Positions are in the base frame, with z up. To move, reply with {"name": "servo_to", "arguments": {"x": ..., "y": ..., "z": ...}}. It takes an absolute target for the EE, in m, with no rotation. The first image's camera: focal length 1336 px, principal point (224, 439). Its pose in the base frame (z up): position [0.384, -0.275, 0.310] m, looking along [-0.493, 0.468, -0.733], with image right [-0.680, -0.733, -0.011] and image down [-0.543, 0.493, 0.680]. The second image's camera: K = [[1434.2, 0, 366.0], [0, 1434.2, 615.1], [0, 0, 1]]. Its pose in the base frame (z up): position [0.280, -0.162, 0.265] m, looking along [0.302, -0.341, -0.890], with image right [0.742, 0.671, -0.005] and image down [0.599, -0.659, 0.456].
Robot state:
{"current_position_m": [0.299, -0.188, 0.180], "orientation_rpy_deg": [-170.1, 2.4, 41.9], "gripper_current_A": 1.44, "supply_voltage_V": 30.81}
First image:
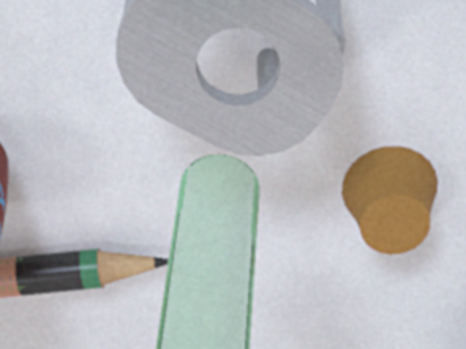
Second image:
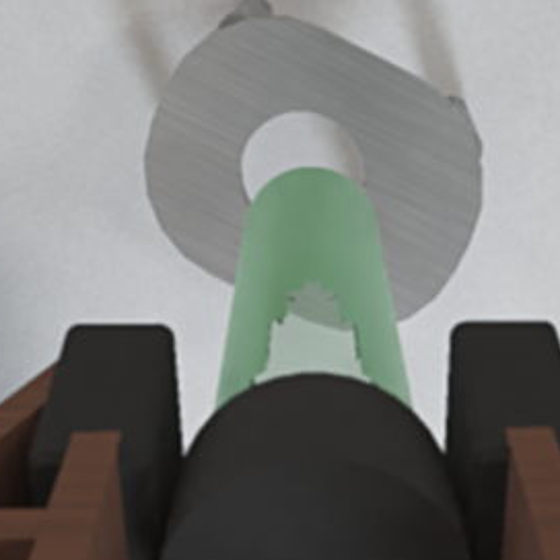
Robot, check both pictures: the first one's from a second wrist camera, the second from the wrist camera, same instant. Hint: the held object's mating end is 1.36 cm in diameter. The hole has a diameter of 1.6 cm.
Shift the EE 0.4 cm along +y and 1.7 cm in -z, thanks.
{"name": "servo_to", "arguments": {"x": 0.299, "y": -0.184, "z": 0.163}}

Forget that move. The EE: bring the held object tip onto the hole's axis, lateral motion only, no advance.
{"name": "servo_to", "arguments": {"x": 0.298, "y": -0.191, "z": 0.180}}
